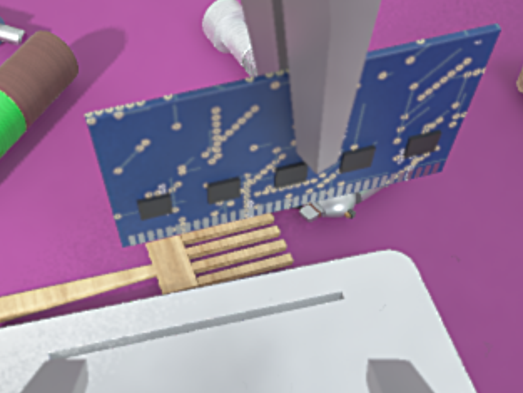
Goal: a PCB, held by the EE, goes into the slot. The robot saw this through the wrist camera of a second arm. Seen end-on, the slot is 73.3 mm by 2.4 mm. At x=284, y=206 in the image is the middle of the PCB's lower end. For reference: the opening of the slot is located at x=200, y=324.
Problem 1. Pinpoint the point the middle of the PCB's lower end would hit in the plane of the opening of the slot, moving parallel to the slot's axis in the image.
x=276, y=283
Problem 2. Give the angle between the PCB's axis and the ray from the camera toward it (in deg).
34 degrees
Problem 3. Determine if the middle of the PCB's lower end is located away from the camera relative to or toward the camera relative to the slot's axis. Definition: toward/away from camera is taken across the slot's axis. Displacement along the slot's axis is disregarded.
away
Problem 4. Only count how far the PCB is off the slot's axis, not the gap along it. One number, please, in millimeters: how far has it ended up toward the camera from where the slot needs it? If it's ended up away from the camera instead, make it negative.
-13.0 mm
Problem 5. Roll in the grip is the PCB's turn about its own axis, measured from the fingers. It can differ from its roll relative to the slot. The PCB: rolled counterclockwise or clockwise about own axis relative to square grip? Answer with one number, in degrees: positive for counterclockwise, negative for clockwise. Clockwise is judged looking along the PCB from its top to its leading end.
-18
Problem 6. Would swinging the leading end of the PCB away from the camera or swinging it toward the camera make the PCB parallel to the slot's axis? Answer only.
toward
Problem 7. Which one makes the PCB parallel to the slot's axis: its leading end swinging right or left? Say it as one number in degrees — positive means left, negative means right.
1
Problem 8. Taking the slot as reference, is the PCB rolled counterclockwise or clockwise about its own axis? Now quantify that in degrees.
counterclockwise, 1 degree
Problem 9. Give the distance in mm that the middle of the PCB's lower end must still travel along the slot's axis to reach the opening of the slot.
28.3 mm
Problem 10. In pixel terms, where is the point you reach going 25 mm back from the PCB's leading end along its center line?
x=292, y=130
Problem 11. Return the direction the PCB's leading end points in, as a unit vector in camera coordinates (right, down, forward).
[0.01, 0.39, 0.92]
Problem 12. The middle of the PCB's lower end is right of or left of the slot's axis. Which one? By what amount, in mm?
right, 18.7 mm
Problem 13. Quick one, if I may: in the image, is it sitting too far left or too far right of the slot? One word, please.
right
